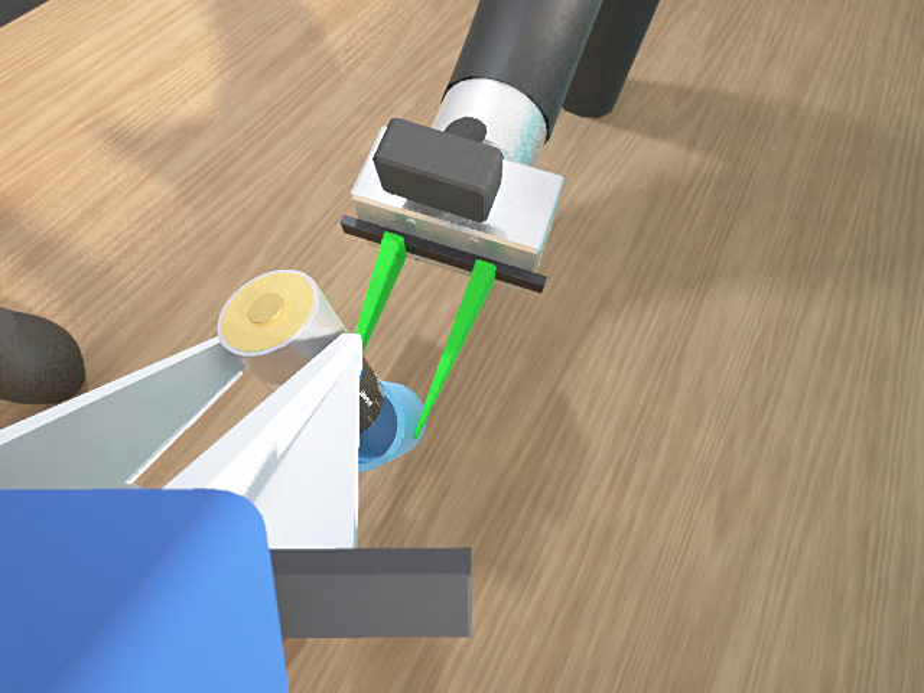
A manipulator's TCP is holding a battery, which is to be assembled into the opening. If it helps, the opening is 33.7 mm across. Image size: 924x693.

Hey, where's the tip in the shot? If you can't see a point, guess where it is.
(344, 403)

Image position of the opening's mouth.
(359, 424)

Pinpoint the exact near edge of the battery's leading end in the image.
(384, 397)

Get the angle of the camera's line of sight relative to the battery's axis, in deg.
37°

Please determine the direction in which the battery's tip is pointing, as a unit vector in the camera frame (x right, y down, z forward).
[0.20, 0.55, 0.81]

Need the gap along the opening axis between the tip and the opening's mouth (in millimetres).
21.3 mm

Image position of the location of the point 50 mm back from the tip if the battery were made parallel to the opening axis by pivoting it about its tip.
(295, 403)

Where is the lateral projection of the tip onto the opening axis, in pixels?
(344, 426)

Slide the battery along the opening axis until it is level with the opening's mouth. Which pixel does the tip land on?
(359, 403)

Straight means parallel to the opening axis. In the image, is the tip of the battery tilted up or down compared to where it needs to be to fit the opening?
down

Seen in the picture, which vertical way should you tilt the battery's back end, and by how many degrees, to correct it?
Down, 28°

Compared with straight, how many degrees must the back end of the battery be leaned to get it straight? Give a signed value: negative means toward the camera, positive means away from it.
-6°

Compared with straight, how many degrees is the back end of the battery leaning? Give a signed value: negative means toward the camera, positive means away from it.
+6°
